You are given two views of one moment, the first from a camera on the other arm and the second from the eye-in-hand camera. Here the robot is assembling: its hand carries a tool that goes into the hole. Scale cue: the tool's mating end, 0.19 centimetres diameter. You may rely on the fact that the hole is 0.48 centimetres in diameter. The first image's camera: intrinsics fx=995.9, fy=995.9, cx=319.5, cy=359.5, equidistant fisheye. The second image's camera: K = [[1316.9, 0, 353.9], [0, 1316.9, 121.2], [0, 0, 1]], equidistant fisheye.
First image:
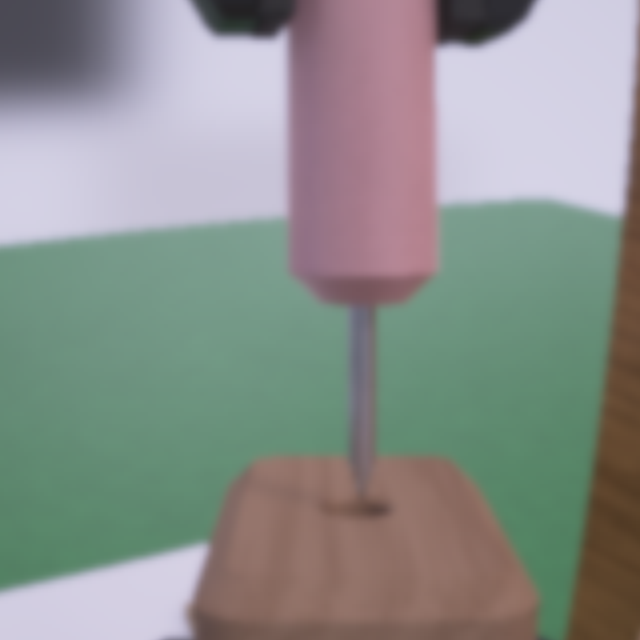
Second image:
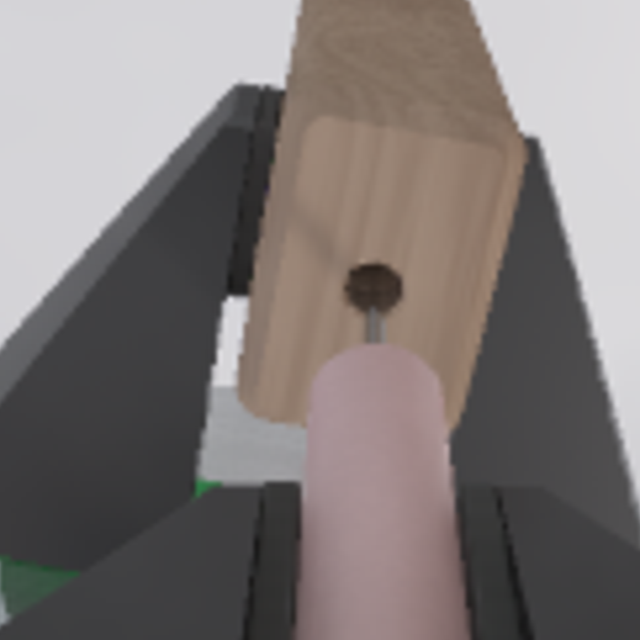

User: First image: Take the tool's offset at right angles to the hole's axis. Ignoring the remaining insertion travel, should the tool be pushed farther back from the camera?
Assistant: Yes.

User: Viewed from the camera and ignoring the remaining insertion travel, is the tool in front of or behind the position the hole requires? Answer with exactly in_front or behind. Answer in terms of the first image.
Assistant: in_front

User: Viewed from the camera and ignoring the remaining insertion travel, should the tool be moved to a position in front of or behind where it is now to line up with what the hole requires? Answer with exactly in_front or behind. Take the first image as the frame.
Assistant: behind
